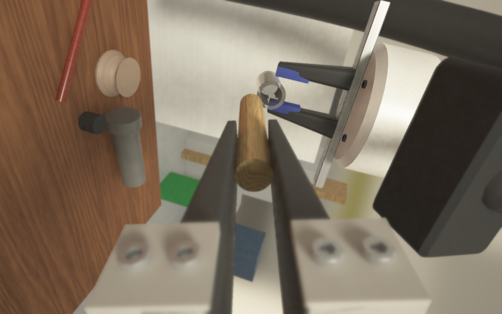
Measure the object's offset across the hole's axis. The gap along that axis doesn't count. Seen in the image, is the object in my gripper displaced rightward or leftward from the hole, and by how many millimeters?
Leftward, 12 mm
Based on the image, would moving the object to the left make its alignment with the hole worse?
Yes
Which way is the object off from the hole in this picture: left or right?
left
